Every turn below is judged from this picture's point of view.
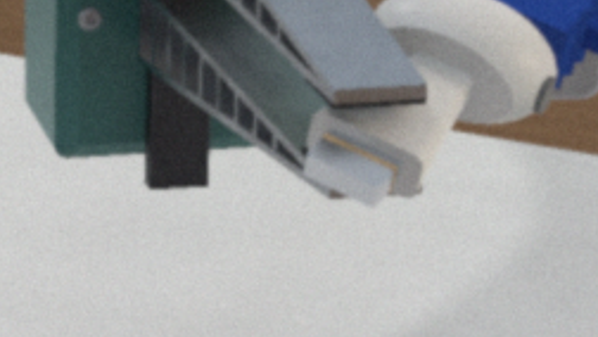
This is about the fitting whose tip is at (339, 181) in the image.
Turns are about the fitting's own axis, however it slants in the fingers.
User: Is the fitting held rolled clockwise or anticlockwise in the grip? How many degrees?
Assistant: Clockwise, 16 degrees
